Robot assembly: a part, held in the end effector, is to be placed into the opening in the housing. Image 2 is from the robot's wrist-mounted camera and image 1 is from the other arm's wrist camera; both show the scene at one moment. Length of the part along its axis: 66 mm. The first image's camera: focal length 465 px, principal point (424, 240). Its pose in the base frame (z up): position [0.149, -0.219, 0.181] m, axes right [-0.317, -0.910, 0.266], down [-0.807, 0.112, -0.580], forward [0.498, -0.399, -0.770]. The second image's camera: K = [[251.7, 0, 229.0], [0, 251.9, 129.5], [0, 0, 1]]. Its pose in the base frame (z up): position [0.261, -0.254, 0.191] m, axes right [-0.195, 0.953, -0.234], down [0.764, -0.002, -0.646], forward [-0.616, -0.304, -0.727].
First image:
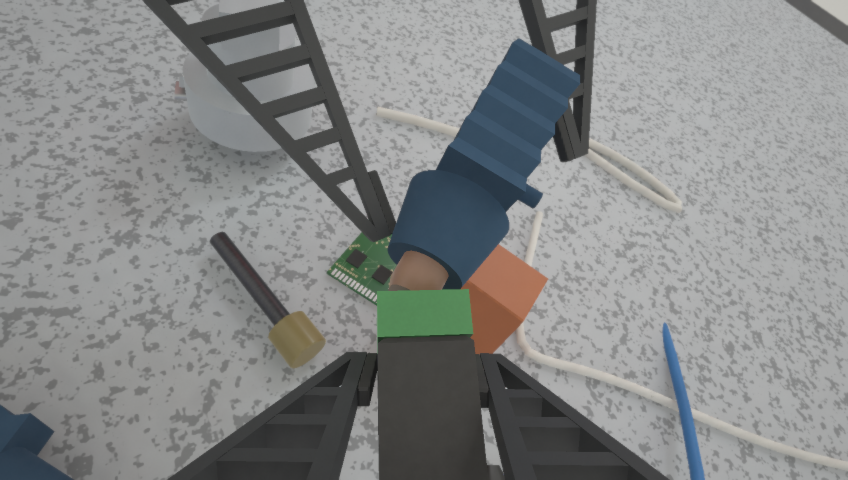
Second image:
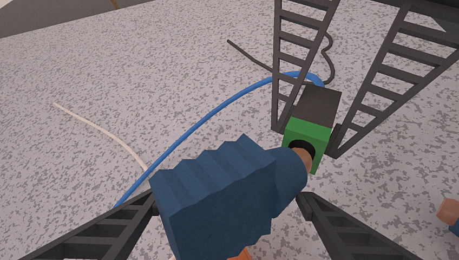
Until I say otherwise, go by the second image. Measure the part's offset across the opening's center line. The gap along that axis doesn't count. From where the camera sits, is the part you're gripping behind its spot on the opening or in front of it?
Behind
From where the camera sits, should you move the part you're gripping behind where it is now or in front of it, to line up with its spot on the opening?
In front
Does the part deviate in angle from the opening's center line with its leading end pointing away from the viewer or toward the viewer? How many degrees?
away, 1°
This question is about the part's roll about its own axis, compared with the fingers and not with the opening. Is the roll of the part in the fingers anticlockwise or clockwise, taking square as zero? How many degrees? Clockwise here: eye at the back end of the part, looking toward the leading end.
anticlockwise, 6°
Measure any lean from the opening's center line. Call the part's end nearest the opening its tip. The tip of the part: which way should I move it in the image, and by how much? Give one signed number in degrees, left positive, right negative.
31°
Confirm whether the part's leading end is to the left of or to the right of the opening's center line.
right
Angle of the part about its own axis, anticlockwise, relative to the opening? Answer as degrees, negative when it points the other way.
9
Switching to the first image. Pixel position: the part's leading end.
(407, 297)
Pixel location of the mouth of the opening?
(418, 307)
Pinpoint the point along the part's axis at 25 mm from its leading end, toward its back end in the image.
(454, 214)
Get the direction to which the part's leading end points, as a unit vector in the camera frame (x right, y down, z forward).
[-0.46, 0.79, -0.39]
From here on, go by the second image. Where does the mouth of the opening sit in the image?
(300, 152)
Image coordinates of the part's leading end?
(303, 160)
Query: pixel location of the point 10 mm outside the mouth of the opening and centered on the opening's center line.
(294, 168)
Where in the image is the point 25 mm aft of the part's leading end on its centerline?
(260, 184)
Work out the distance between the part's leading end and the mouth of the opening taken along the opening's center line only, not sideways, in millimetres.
2.8 mm
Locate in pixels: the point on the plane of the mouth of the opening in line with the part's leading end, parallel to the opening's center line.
(305, 156)
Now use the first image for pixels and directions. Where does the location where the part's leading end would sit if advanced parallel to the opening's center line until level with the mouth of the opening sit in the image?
(407, 309)
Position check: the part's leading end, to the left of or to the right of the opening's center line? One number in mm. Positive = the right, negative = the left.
-2.5
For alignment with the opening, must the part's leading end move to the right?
yes
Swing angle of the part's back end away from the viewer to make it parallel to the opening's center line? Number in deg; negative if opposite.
-1
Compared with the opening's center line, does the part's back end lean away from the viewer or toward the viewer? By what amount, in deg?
away, 1°
